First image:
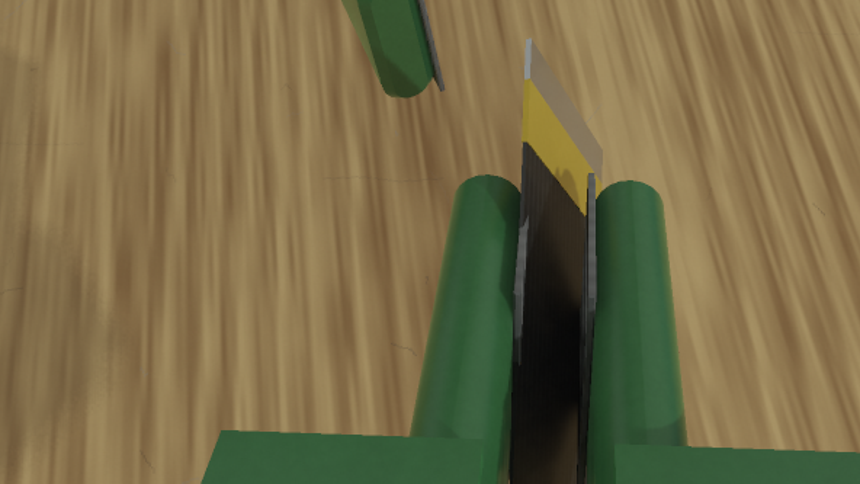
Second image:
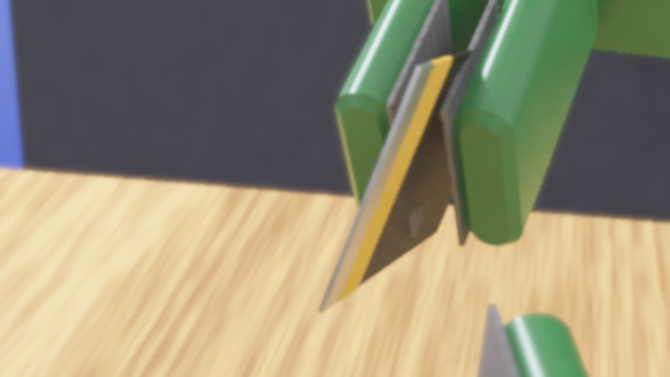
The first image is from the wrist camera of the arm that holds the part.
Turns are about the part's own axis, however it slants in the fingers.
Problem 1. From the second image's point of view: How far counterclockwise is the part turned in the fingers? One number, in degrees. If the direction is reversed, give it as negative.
-16.8

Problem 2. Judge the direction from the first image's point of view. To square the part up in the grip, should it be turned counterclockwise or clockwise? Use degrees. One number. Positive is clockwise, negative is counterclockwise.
16.8
